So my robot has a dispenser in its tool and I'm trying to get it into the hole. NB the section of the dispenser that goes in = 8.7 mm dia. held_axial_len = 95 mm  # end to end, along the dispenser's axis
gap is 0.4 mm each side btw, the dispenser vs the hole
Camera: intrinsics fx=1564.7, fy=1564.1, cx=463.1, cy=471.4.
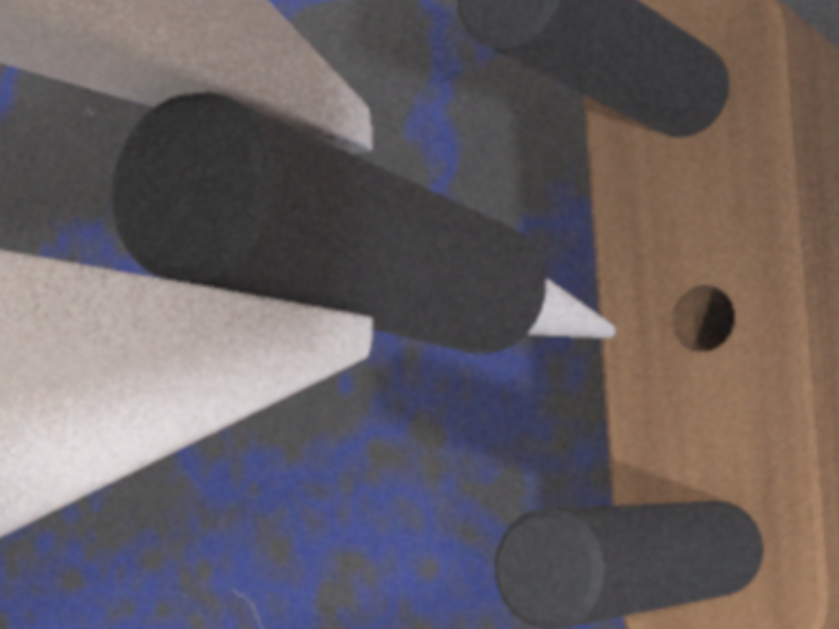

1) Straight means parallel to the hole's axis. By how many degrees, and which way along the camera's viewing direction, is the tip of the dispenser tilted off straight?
5.5° away from the camera

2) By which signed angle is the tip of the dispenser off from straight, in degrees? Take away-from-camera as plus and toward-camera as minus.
+5.5°

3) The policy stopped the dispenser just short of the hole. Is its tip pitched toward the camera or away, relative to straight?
Its tip is pitched away from the camera.

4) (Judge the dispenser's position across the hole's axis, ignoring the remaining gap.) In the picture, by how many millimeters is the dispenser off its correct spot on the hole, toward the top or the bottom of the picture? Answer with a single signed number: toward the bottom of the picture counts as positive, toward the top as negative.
+4.2 mm

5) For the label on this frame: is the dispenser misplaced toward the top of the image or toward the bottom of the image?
Bottom

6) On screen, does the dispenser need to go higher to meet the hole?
Yes

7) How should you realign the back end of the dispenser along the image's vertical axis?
Tilt it down
